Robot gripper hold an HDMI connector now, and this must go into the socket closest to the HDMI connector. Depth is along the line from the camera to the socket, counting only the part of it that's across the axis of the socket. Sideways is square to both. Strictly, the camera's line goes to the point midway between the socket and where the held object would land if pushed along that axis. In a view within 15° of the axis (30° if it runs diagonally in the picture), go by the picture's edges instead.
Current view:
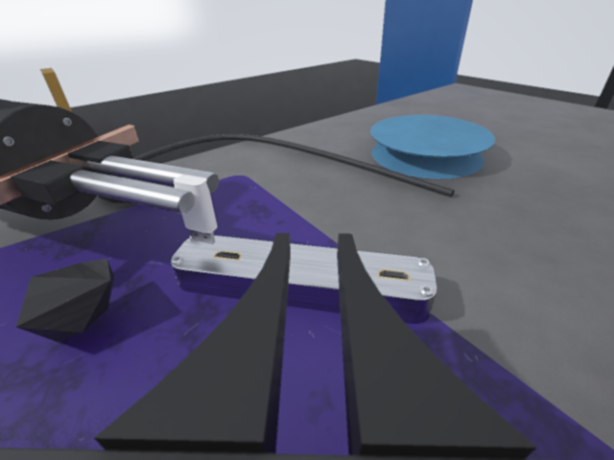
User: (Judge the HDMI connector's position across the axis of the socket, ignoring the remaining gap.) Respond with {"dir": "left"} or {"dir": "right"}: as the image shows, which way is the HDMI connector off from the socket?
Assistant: {"dir": "left"}

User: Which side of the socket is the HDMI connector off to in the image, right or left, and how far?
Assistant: Left, 10 mm

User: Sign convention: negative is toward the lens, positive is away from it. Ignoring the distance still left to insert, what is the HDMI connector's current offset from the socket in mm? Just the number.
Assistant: 7

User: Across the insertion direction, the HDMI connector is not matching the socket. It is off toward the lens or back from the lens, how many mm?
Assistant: Back from the lens, 7 mm.

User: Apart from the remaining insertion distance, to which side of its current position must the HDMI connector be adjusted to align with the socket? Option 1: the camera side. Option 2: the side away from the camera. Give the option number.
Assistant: 1

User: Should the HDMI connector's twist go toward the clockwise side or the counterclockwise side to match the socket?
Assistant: counterclockwise

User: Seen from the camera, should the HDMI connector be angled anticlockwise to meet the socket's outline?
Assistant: Yes

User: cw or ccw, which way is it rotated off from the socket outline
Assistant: cw
